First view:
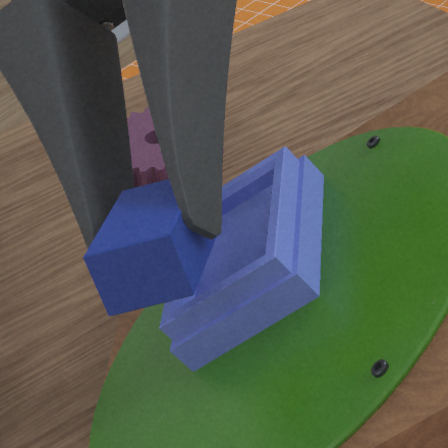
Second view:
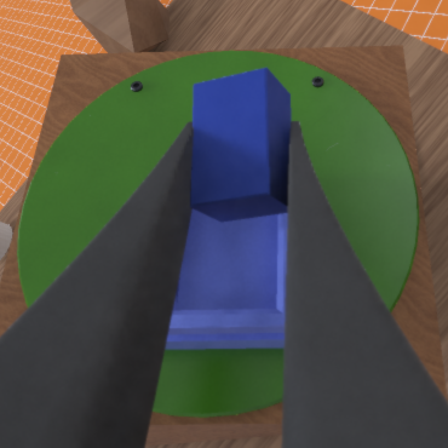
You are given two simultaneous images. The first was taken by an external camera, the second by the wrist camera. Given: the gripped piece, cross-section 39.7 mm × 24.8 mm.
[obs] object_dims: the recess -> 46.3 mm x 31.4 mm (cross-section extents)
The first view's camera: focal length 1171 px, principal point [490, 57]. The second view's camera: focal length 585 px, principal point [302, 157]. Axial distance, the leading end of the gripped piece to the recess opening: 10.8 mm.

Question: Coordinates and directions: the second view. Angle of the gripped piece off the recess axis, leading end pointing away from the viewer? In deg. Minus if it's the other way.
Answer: 5
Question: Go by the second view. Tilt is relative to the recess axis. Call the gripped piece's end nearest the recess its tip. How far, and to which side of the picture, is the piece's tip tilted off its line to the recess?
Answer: 21° to the right
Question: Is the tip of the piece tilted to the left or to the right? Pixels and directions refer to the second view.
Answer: The tip is tilted to the right.
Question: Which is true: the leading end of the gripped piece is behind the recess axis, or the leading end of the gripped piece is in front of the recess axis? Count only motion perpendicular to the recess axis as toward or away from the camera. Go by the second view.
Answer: Behind
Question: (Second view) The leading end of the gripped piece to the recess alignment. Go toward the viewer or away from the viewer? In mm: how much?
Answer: Toward, 18.7 mm
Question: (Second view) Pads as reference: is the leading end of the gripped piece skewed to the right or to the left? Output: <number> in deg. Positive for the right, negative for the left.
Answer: 20
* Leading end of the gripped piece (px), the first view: [168, 270]
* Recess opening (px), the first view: [225, 231]
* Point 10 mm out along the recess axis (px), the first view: [204, 210]
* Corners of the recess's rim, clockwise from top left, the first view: [194, 211], [270, 164], [260, 253], [176, 305]
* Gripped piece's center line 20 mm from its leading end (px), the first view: [143, 211]
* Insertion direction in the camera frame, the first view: [0.54, 0.70, 0.46]
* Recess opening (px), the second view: [228, 235]
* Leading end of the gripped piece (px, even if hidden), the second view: [257, 157]
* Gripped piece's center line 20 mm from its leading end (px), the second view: [228, 135]
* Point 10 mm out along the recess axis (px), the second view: [223, 222]
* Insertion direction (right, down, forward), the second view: [0.03, 0.51, 0.86]
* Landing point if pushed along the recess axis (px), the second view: [260, 174]
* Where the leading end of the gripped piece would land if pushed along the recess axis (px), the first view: [192, 292]
